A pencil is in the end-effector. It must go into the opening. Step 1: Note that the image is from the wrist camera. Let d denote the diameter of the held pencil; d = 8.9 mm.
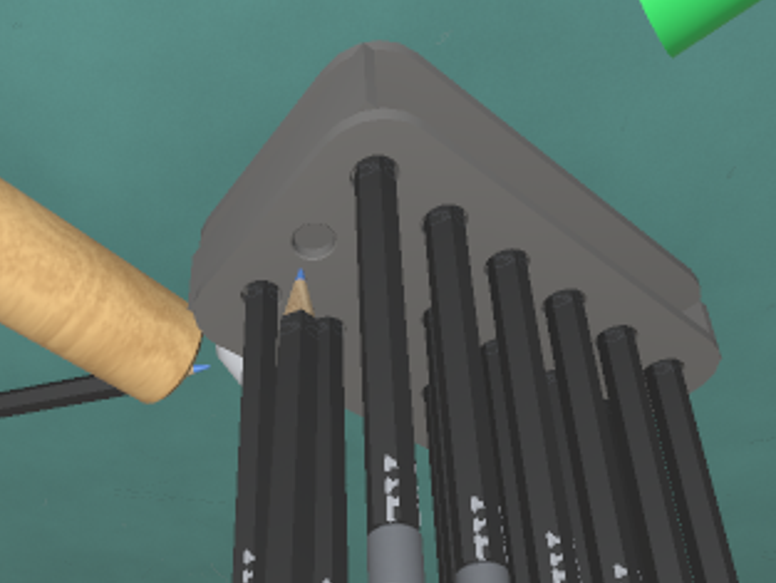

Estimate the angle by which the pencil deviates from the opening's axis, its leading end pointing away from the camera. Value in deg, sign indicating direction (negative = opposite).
9
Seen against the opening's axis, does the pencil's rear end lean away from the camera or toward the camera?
Toward
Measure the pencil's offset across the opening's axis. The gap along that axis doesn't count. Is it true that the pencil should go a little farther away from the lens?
Yes
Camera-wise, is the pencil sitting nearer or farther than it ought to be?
nearer
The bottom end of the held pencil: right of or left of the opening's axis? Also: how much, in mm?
2.9 mm left
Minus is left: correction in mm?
2.9 mm
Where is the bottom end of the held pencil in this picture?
(300, 270)
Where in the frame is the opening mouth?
(313, 242)
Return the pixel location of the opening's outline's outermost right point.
(335, 241)
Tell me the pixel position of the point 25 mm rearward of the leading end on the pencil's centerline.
(298, 342)
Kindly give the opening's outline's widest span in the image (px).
43
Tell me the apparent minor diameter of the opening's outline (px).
34
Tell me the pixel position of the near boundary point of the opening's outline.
(313, 224)
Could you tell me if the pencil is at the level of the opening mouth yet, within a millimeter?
No
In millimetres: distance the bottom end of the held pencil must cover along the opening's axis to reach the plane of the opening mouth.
12.1 mm
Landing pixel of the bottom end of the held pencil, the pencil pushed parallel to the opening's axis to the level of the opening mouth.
(301, 232)
